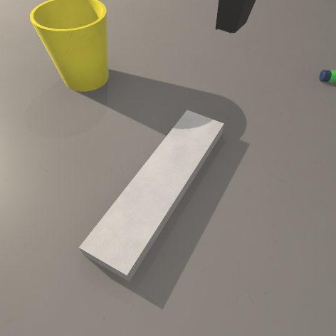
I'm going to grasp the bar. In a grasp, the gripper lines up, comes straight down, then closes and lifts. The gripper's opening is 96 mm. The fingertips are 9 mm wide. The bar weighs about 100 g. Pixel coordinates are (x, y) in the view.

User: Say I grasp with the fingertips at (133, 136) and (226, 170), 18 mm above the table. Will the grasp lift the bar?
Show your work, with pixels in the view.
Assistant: Way in: clear.
Between the pads: nothing. They close 4 mm short of it.
Answer: No
